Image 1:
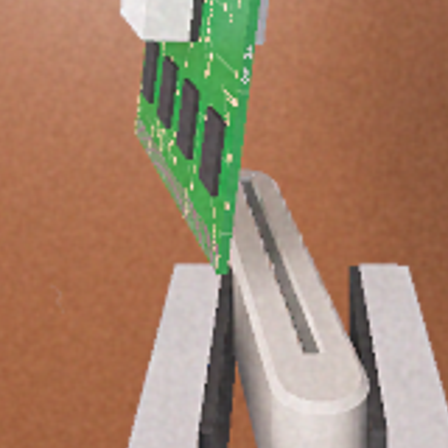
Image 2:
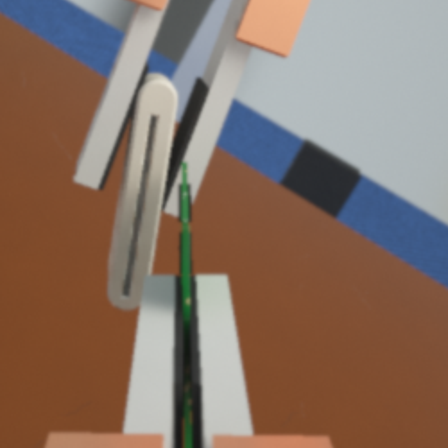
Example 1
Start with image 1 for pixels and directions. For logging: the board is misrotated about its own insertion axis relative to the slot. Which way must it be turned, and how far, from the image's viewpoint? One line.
clockwise 10 degrees
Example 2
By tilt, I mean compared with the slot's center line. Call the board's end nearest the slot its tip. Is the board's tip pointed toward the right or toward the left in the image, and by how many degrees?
Toward the left, 7°
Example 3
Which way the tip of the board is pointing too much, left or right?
It points too much to the left.
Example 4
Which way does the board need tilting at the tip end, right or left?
Right
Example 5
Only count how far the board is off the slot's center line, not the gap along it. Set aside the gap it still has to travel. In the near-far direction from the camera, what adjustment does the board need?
Move it nearer the camera.
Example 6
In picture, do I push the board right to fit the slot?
Yes
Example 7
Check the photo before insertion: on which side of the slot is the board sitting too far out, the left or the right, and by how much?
The left, 16.8 mm
